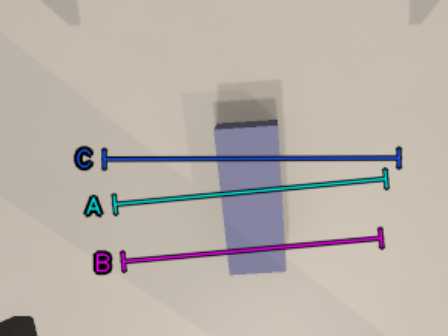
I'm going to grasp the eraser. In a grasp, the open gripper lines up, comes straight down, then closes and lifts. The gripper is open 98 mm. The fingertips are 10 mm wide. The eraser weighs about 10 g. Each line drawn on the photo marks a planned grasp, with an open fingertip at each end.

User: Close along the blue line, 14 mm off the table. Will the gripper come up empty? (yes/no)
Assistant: yes
